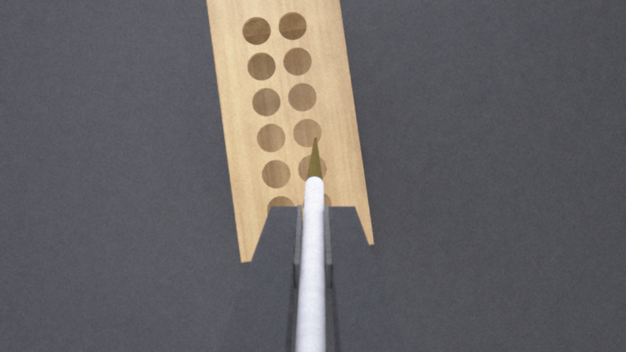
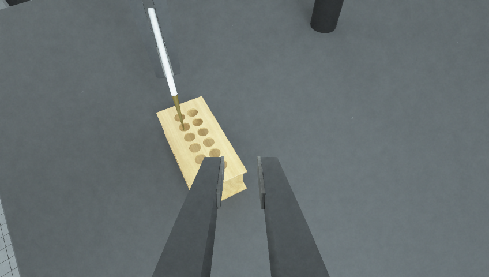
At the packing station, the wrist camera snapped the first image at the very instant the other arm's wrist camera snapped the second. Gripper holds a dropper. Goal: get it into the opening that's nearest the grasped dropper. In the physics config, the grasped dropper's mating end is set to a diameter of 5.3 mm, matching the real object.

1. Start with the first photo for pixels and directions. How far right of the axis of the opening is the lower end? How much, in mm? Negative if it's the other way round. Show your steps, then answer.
Lower end at (315,138), opening at (307,133)
Gap along the axis ≈ 8.4 mm
Pushed straight in, it lands at (315,141)
Its miss has a component of 8.1 px right
Scale that way ≈ 2.54 px/mm
Offset = 8.1 / 2.54 = 3.2 mm
=> +3.2
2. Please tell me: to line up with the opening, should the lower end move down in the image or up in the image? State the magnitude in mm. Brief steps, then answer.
Lower end at (315,138), opening at (307,133)
Gap along the axis ≈ 8.4 mm
Pushed straight in, it lands at (315,141)
Its miss has a component of 8.0 px down in the image
Scale that way ≈ 2.53 px/mm
Offset = 8.0 / 2.53 = 3.2 mm
=> Up, 3.2 mm
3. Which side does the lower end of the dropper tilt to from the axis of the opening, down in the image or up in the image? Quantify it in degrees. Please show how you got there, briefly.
Lower end at (315,138)
50 mm back along its center line: (313,207)
If it were straight, that would be at (316,115)
The difference has a component of 90.8 px down in the image
At about 3.79 px/mm, that's 90.8 / 3.79 = 24.0 mm
Its upper end leans asin(24.0 / 50) = 29° that way, so its lower end points up in the image
=> Up, 29°
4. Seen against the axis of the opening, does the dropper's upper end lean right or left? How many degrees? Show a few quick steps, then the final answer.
Lower end at (315,138)
50 mm back along its center line: (313,207)
If it were straight, that would be at (316,115)
The difference has a component of 2.7 px left
At about 3.8 px/mm, that's 2.7 / 3.8 = 0.7 mm
Its upper end leans asin(0.7 / 50) = 1° that way, so its lower end points right
=> Left, 1°
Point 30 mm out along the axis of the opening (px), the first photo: (306,120)
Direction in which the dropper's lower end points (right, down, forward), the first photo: [0.01, -0.45, 0.89]
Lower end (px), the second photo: (184,130)
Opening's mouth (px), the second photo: (189,137)
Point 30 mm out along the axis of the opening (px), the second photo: (184,117)
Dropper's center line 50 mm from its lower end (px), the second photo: (170,80)
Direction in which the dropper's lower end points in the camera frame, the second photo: [0.15, 0.88, 0.45]
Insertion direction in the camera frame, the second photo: [0.01, 0.58, 0.81]
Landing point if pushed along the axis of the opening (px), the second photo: (185,135)
